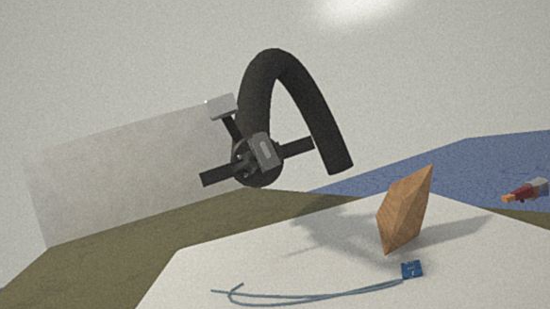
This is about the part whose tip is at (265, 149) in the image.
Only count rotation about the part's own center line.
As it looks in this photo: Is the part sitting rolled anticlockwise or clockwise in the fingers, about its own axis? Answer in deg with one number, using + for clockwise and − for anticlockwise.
-7
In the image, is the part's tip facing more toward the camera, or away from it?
Toward
